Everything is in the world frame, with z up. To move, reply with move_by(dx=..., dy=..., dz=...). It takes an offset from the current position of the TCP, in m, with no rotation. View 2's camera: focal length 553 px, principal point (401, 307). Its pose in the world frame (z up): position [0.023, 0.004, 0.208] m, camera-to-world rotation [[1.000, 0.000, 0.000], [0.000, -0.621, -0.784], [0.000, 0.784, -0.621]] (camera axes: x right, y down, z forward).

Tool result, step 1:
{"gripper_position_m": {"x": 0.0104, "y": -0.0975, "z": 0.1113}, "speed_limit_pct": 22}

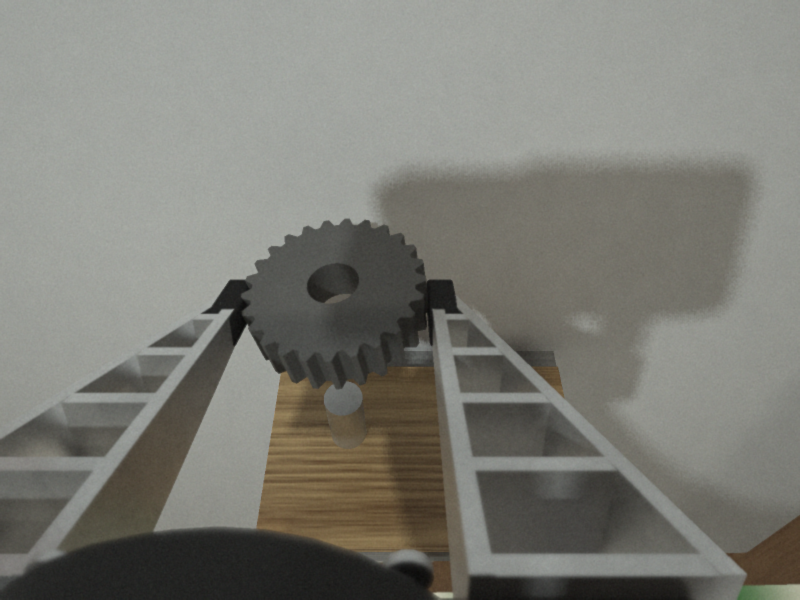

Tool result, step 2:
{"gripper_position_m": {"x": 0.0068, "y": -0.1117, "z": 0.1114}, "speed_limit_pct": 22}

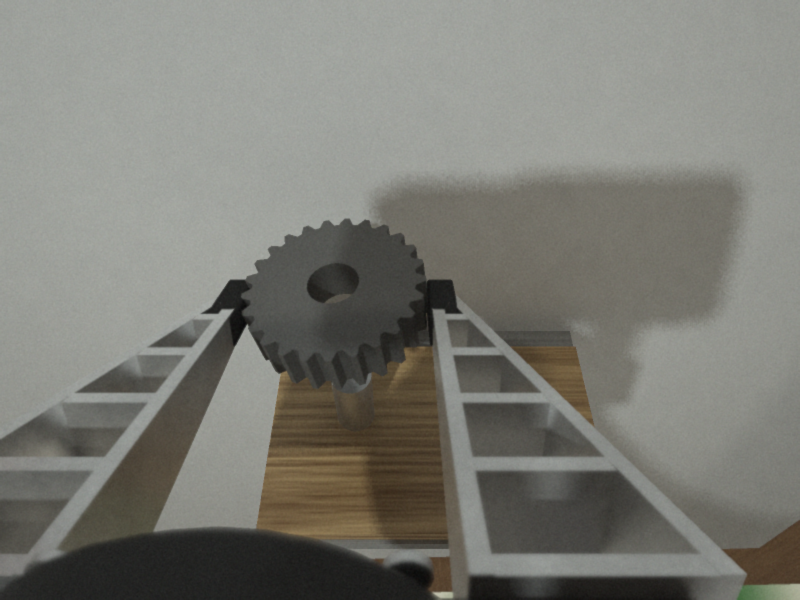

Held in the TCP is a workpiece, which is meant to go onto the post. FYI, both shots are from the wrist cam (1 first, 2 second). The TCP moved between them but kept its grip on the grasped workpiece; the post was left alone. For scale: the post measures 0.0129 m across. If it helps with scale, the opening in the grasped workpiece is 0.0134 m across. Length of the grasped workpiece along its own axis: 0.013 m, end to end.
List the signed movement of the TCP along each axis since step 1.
{"x": -0.0036, "y": -0.0142, "z": 0.0001}

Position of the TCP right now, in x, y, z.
{"x": 0.0068, "y": -0.1117, "z": 0.1114}
